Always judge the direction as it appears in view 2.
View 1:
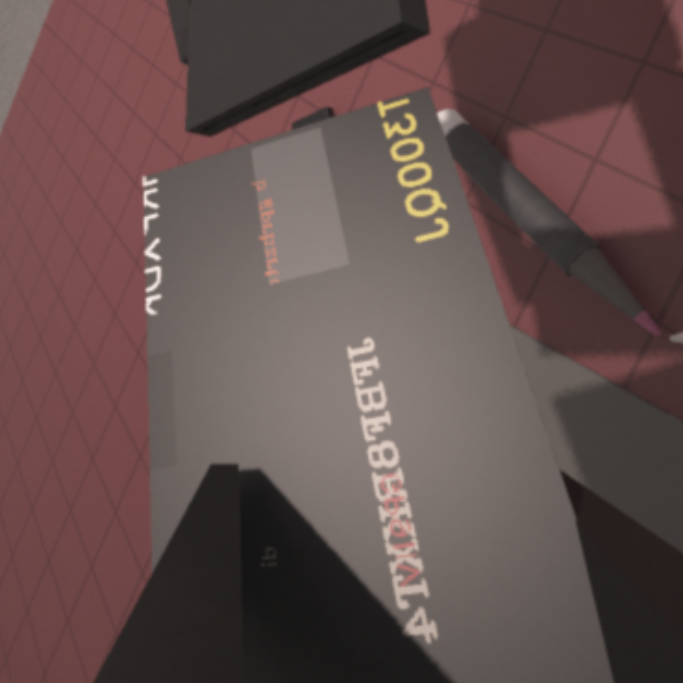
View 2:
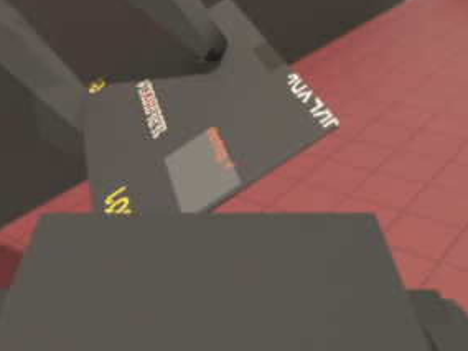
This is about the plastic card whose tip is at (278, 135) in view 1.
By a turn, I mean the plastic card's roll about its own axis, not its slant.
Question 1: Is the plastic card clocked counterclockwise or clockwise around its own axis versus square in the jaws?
Clockwise
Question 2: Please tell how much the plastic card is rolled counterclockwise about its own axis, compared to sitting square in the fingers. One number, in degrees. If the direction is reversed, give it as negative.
-25
